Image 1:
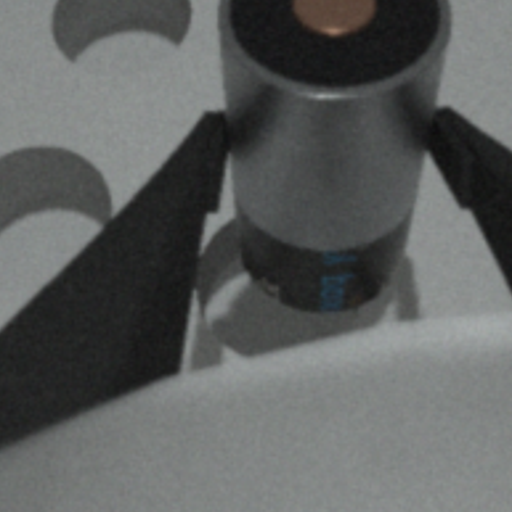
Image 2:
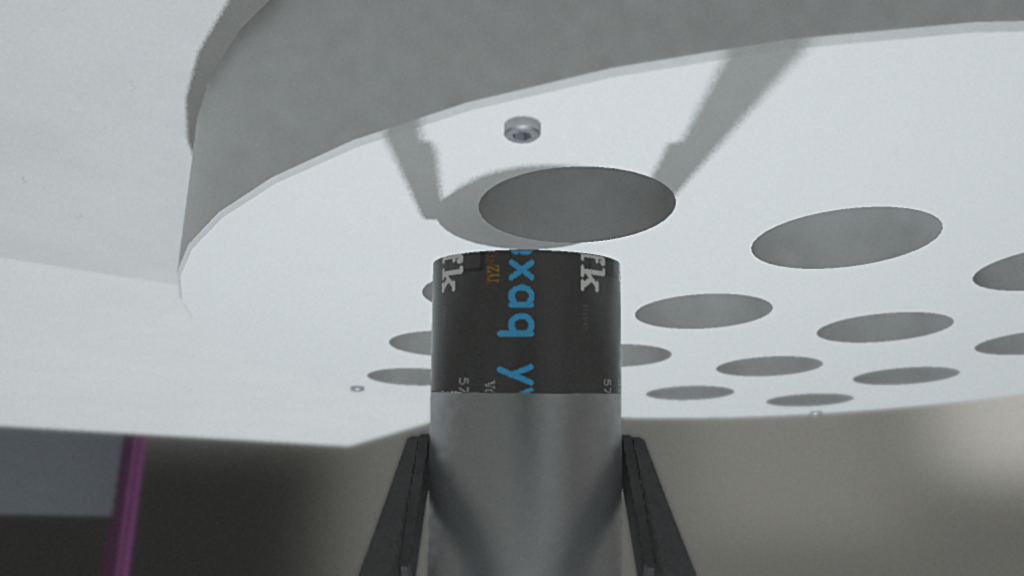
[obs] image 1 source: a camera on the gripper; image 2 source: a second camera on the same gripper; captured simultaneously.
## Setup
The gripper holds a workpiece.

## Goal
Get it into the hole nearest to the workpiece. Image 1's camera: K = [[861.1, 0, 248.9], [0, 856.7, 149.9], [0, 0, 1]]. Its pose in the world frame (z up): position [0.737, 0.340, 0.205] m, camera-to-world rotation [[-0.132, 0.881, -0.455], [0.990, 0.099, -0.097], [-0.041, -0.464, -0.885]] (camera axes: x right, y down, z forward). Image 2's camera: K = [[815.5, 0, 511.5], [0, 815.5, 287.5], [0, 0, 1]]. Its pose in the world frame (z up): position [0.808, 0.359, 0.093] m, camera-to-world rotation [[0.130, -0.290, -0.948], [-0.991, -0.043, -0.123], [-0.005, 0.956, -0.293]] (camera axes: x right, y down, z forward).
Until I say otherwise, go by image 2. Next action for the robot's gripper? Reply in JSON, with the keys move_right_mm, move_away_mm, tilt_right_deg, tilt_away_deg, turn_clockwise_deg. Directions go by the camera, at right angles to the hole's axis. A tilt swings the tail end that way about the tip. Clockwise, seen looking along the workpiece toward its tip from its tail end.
{"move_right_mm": 8.8, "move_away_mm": -5.5, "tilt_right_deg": 1, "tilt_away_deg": -10, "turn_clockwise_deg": 0}
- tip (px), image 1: (321, 238)
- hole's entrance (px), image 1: (278, 281)
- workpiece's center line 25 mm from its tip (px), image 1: (325, 162)
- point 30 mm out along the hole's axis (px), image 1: (276, 223)
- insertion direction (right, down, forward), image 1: [0.04, 0.46, 0.89]
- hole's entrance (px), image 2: (576, 208)
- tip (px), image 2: (526, 263)
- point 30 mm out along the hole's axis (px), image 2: (579, 380)
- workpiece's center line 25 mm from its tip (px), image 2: (525, 406)
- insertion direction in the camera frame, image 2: [0.01, -0.96, 0.29]
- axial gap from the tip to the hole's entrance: 8.0 mm
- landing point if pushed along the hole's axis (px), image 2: (526, 221)
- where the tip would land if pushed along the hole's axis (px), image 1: (319, 253)
